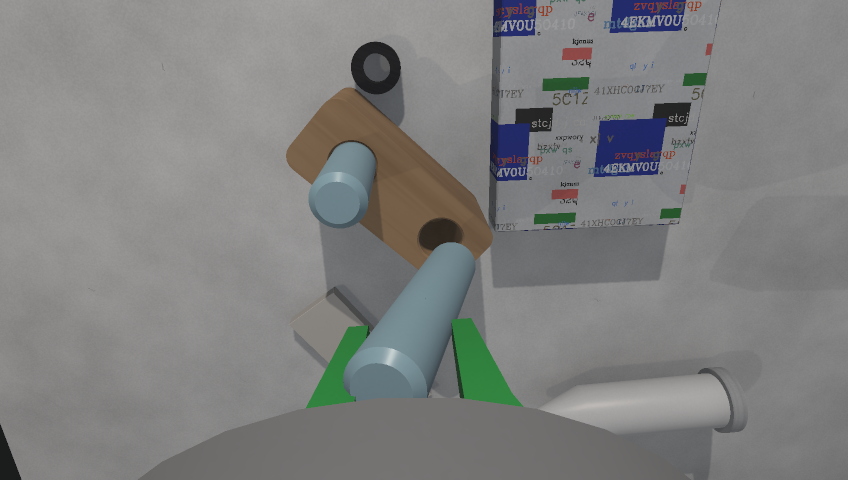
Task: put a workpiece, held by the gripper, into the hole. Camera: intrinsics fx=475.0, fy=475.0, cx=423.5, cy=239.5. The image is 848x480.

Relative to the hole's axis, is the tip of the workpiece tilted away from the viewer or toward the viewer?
Away

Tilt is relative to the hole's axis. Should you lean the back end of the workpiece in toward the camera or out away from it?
away

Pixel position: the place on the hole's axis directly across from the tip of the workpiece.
(444, 257)

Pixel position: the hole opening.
(440, 239)

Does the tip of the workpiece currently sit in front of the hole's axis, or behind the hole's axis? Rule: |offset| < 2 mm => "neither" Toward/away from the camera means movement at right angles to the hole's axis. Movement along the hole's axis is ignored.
Behind

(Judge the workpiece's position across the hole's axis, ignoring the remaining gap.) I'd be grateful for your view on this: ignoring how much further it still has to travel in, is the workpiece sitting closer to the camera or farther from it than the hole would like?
farther

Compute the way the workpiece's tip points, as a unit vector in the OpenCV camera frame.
[0.21, -0.24, 0.95]

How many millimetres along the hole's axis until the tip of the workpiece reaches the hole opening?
15 mm

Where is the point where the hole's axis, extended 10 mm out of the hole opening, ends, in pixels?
(443, 251)

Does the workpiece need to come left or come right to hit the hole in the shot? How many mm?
Left, 2 mm

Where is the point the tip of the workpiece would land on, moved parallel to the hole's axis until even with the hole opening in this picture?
(448, 245)

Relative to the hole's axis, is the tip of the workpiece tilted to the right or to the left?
Right

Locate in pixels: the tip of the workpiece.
(453, 263)
